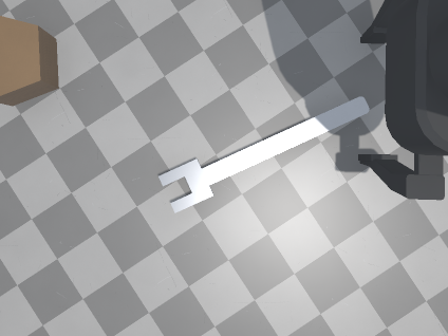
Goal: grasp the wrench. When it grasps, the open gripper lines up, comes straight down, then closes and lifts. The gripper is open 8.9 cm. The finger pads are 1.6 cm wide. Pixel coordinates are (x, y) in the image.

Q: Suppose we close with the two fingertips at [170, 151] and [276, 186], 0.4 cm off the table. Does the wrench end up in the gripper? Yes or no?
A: Yes
